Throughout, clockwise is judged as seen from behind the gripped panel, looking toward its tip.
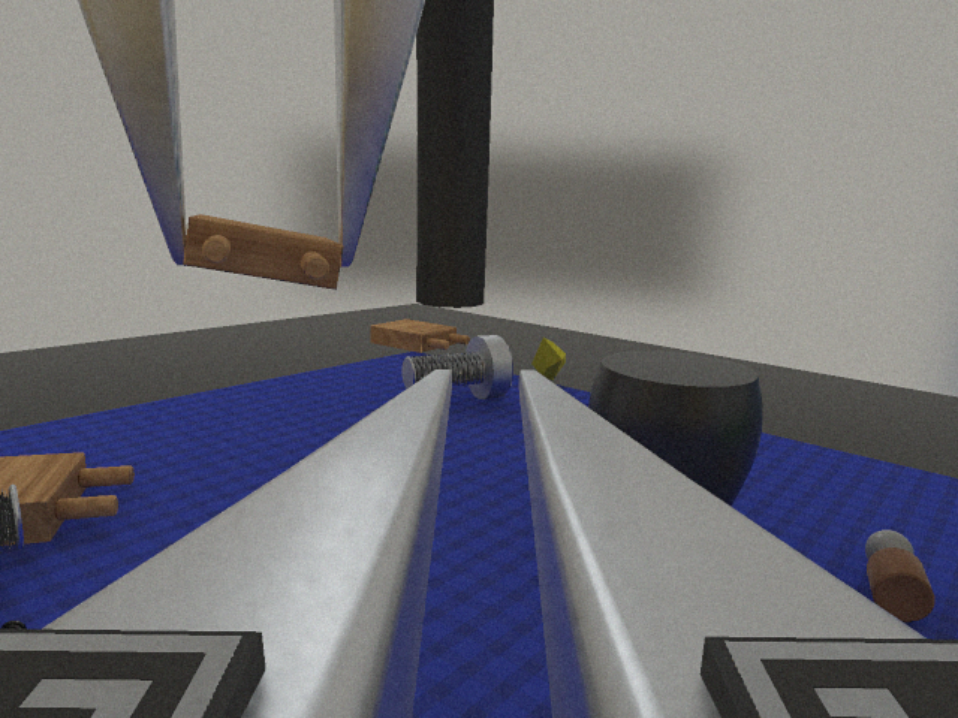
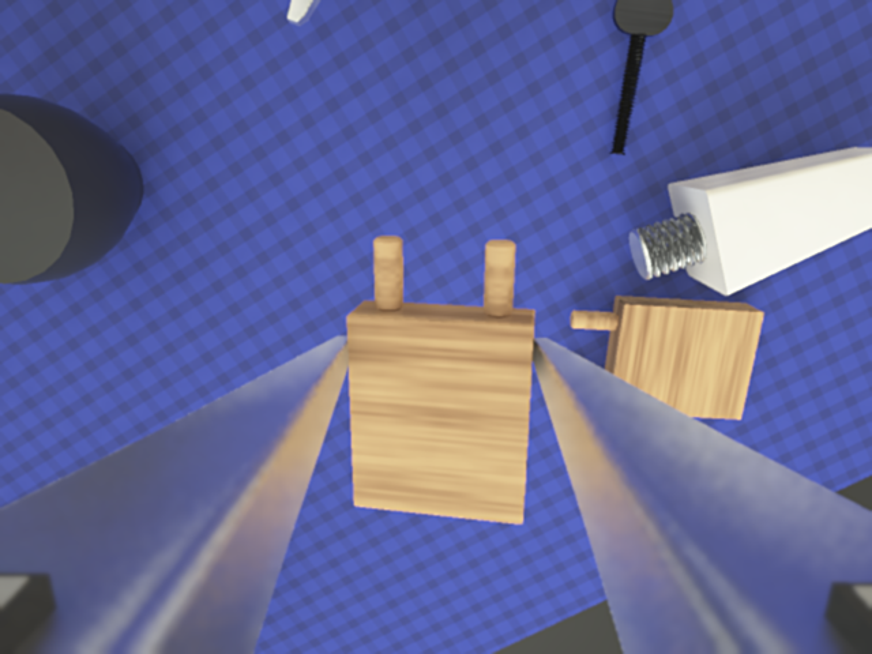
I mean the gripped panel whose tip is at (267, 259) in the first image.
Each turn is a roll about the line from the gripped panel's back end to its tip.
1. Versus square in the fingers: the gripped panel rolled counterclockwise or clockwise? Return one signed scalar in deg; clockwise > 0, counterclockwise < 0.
-9
